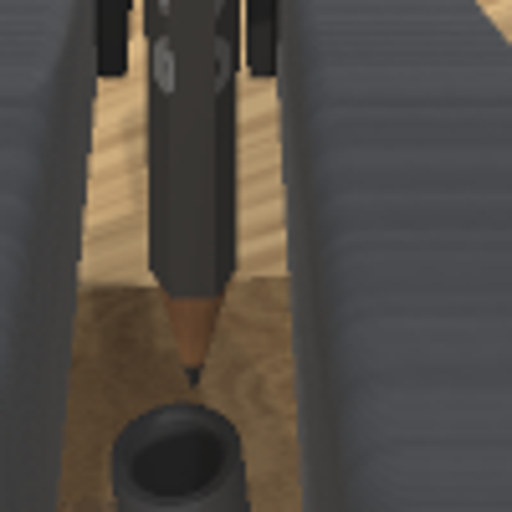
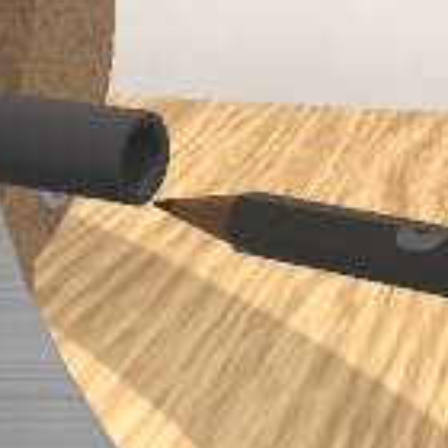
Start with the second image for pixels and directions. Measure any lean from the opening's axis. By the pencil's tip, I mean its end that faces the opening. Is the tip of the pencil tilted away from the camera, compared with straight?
Yes
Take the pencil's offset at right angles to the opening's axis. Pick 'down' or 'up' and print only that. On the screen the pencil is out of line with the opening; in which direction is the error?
down
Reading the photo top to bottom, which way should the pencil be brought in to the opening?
Toward the top
